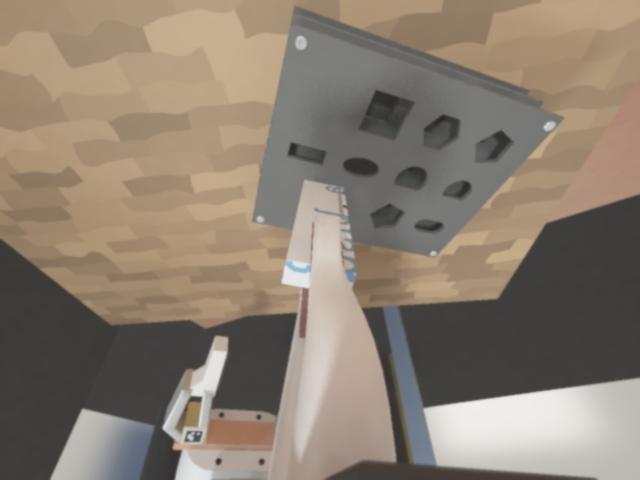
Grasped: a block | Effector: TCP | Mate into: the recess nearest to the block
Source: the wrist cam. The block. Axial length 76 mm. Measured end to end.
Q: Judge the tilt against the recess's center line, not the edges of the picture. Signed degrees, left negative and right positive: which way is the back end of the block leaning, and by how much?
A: -3°
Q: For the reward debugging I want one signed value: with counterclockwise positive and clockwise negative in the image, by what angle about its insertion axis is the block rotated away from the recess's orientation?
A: 6°
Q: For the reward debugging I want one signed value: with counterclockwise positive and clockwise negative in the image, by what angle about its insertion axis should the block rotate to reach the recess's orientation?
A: -6°
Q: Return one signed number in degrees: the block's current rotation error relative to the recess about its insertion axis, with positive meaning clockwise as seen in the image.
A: -6
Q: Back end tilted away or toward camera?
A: toward
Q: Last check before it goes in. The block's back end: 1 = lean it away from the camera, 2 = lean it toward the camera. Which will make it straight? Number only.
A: 1
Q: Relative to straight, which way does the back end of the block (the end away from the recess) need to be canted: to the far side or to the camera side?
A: Far side
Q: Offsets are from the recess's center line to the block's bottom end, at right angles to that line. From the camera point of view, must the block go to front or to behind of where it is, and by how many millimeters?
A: To front, 2.9 mm
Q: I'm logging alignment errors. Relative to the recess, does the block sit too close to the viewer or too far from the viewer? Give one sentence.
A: It sits too far from the viewer.
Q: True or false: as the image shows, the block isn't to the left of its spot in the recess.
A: True
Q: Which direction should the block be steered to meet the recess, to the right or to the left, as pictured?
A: It should be steered to the left.
